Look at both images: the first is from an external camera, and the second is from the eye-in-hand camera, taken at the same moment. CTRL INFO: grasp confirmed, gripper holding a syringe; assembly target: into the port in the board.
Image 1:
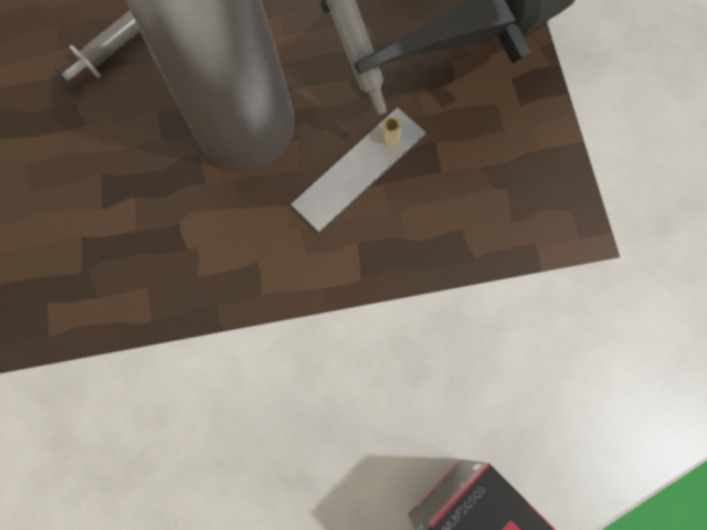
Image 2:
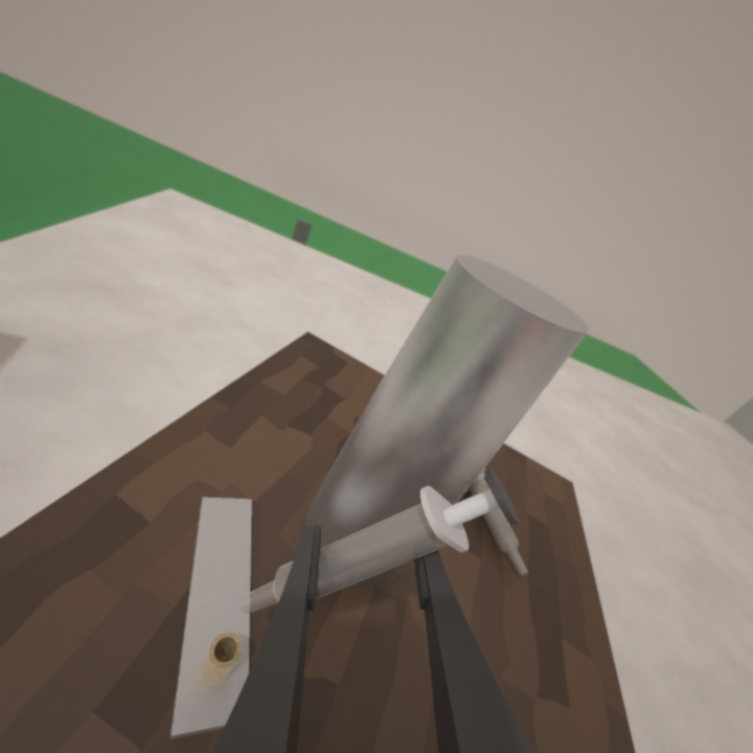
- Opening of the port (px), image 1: (391, 124)
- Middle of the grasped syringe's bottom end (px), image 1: (382, 111)
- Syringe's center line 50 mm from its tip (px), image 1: (346, 16)
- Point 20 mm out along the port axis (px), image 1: (392, 104)
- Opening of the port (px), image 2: (225, 649)
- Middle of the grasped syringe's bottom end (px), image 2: (246, 604)
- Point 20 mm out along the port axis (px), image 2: (239, 620)
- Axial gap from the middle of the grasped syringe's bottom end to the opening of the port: 17.6 mm
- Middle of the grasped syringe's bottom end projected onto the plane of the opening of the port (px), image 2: (233, 629)
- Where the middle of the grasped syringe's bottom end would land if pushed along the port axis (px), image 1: (381, 128)
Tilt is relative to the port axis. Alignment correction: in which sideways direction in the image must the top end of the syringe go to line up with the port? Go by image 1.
Right
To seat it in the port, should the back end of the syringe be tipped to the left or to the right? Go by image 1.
right
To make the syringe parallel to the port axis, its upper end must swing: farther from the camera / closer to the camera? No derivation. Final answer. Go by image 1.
Closer
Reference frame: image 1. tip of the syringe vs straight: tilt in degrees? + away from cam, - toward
-27.9°
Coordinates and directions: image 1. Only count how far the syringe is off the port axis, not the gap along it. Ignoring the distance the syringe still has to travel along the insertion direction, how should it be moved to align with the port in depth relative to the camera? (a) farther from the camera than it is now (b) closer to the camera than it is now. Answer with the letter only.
a
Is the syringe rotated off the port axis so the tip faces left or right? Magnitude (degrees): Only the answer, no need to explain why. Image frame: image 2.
Left, 32.0°
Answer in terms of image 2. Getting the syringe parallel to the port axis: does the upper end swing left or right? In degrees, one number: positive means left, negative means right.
32.0
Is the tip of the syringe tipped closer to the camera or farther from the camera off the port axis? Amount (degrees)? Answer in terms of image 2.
Closer, 10.7°
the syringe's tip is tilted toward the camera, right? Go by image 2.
yes
